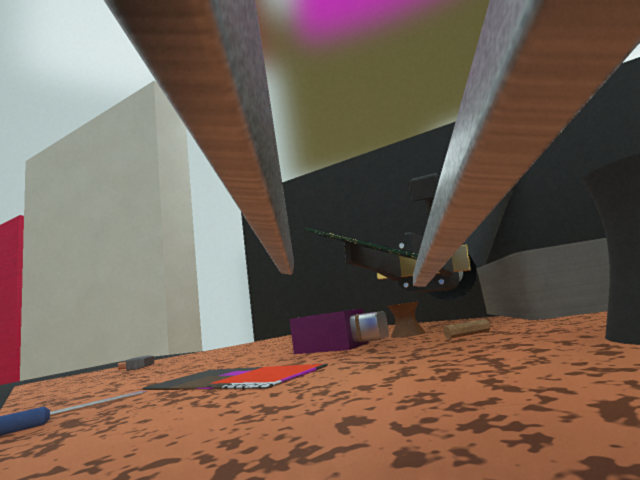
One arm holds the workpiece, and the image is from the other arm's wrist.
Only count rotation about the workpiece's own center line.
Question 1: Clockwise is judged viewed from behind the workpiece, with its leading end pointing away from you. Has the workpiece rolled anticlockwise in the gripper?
yes
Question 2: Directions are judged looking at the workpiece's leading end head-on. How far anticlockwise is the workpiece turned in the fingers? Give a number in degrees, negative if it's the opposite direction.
-21.1
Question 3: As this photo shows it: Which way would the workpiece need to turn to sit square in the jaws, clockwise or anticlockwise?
anticlockwise
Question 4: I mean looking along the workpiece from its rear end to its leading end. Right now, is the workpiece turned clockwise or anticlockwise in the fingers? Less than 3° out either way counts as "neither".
anticlockwise
